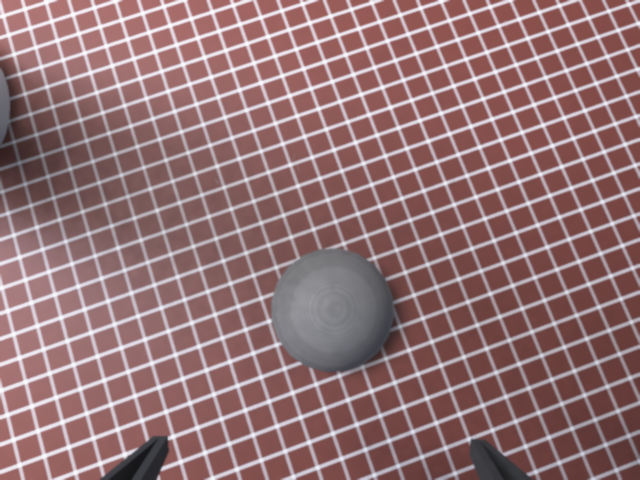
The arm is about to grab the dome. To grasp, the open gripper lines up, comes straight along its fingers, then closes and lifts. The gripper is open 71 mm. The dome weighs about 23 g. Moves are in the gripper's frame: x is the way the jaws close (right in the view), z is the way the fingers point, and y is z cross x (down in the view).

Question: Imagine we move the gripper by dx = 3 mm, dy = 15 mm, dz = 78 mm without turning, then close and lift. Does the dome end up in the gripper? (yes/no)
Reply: no

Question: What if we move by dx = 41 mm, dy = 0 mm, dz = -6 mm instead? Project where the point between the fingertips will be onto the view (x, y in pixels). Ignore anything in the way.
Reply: (504, 465)

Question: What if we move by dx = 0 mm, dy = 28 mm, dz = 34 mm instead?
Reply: (319, 455)

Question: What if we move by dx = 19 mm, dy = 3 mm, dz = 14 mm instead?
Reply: (389, 421)

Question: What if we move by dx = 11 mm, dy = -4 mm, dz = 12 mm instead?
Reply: (362, 404)

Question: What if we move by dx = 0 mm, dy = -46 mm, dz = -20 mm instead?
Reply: (319, 282)

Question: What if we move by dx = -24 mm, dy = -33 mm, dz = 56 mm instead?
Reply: (251, 254)

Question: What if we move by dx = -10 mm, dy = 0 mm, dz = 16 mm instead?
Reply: (281, 406)
